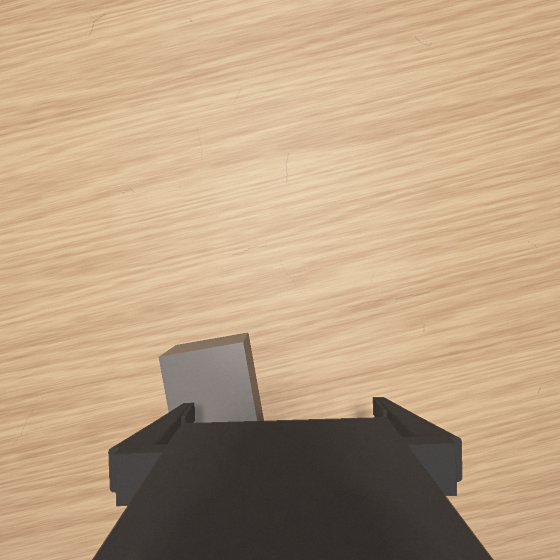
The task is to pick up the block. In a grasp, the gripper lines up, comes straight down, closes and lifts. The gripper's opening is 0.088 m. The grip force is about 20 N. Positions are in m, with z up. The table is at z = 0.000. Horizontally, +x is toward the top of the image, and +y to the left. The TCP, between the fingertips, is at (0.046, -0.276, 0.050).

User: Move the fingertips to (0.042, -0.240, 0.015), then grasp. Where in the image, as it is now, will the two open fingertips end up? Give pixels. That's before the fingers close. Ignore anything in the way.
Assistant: (151, 392) and (296, 388)

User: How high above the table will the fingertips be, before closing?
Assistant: 0.015 m

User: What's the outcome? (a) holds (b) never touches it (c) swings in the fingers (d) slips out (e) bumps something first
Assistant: a

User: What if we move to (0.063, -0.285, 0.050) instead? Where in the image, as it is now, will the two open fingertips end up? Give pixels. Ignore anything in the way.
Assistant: (212, 377) and (390, 371)

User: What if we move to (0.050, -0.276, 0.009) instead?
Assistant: (212, 376) and (353, 372)

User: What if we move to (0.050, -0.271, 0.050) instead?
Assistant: (183, 403) and (361, 398)

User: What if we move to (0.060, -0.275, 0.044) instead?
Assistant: (197, 379) and (368, 374)

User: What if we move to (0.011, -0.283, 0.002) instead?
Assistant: (226, 432) and (361, 428)
